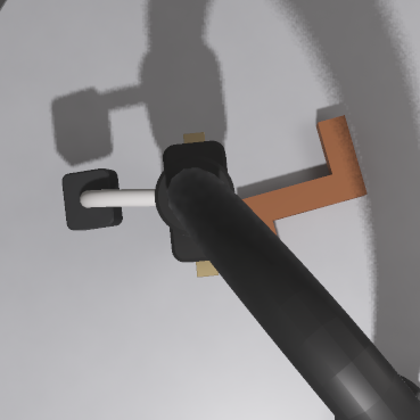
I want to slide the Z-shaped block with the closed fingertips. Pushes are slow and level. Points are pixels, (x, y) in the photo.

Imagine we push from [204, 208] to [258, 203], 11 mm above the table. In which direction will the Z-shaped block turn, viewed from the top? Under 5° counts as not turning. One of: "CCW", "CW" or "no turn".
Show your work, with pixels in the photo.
In the photo, it goes mostly right.
The center of mass is at [301, 198].
The push's line passes through the center of mass.
Pushing right, through the center of mass, slides it with almost no turn.
Answer: no turn
